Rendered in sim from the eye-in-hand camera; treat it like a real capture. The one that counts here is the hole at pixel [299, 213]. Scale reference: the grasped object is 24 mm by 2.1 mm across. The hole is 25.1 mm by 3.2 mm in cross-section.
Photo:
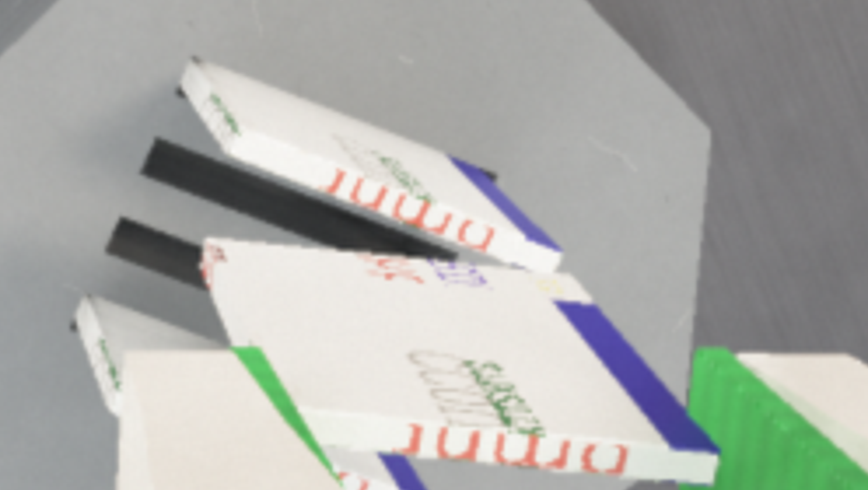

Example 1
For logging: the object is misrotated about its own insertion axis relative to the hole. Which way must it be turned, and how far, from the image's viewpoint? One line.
clockwise 15.9 degrees

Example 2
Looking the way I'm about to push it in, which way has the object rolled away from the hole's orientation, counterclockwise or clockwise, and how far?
Counterclockwise, 15.9°.

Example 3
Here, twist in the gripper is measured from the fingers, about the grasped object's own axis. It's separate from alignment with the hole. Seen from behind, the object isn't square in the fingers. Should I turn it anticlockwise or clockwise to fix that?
anticlockwise

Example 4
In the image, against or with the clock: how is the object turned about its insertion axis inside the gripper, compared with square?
with the clock

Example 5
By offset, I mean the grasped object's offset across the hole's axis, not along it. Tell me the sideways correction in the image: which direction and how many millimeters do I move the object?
Left, 0.6 mm

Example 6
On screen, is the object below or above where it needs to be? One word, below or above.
above

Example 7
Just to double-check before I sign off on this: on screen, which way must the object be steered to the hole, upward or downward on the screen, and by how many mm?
Downward, 3.0 mm

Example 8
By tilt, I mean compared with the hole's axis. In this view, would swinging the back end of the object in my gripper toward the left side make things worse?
Yes

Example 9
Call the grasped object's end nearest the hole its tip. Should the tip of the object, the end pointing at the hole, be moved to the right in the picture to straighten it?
No

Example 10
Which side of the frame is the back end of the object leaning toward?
Left
